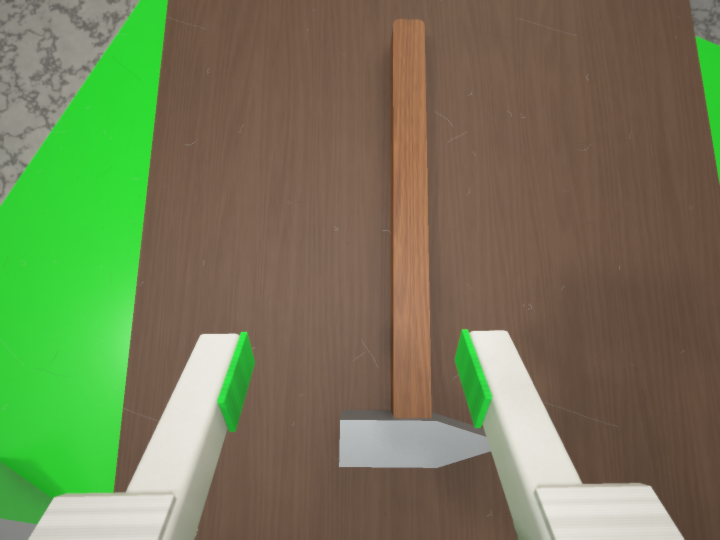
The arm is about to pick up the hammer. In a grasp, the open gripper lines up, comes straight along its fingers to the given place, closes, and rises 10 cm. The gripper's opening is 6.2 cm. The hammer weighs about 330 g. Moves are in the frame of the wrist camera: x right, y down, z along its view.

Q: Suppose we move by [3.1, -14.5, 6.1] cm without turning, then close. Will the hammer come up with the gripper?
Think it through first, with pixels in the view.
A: Open fingertips: [356, 12] and [486, 13]
Their height above the table: 7.1 cm
Way in: clear.
Between the pads: nothing. They close 6.9 cm to the side of it.
Answer: No.
